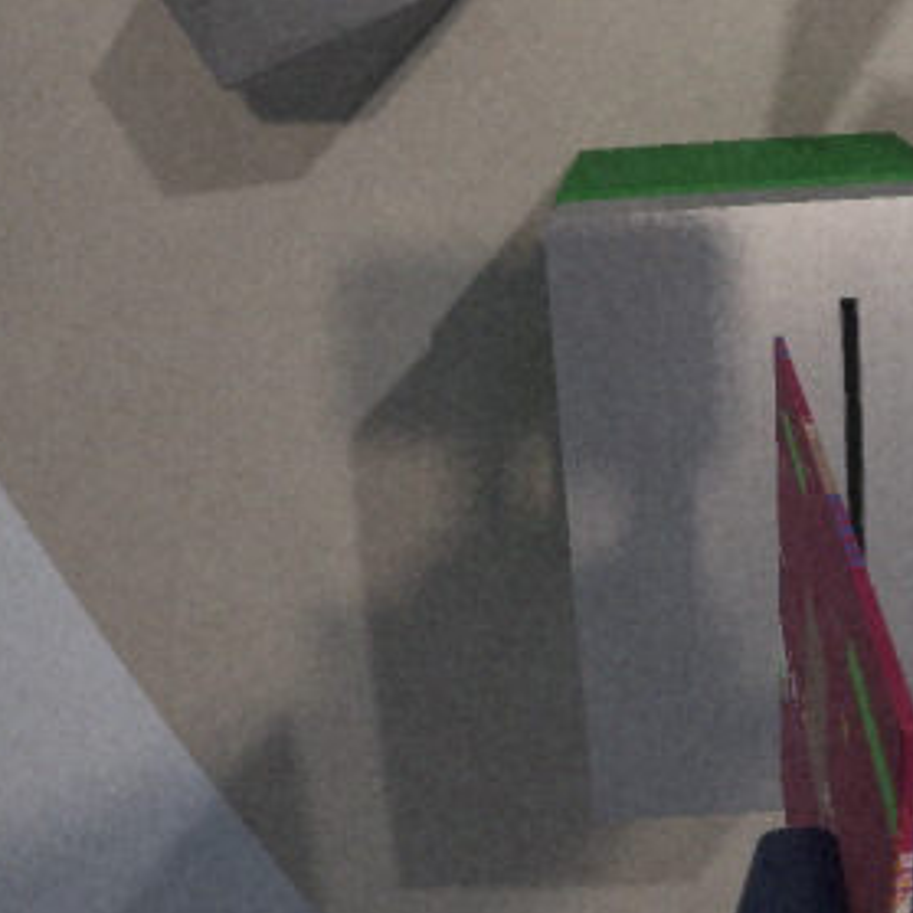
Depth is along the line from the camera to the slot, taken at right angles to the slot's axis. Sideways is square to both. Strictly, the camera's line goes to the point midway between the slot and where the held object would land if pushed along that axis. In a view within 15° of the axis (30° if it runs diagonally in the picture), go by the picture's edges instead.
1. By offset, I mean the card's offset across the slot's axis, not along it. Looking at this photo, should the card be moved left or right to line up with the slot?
It should be moved right.
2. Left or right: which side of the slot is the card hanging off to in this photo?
left
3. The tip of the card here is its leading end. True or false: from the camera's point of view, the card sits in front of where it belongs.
True
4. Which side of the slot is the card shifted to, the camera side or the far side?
The camera side, 15 mm.
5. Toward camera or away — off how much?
15 mm toward the camera.
